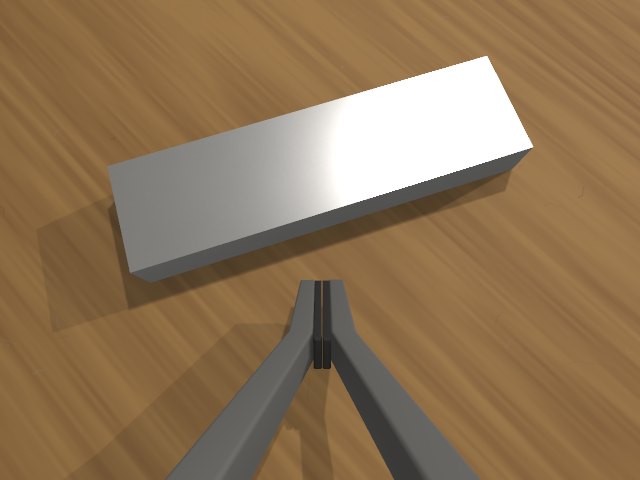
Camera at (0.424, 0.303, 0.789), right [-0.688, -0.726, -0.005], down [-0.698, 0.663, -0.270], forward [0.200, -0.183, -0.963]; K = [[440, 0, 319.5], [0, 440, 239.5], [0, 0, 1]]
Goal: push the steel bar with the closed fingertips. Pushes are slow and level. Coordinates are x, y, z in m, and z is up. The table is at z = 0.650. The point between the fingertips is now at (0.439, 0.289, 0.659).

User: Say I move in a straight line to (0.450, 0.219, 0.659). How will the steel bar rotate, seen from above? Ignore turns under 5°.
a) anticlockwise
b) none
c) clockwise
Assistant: a
